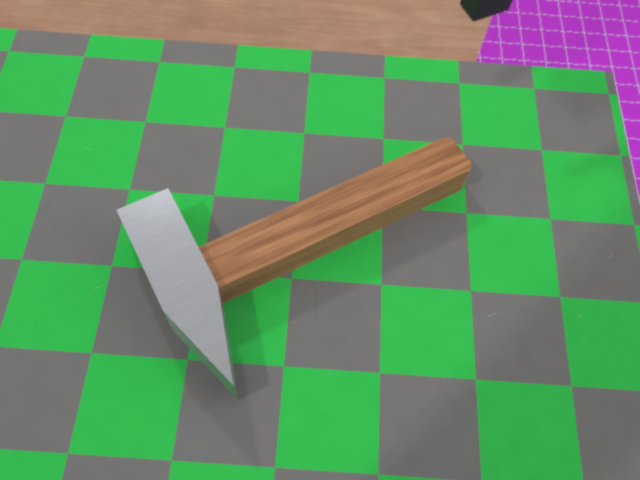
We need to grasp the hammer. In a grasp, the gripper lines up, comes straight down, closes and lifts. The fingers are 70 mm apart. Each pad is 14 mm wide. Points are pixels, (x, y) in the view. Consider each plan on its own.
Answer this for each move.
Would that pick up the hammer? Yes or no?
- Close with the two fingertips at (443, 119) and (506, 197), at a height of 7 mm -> No
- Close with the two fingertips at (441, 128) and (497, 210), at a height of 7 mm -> No
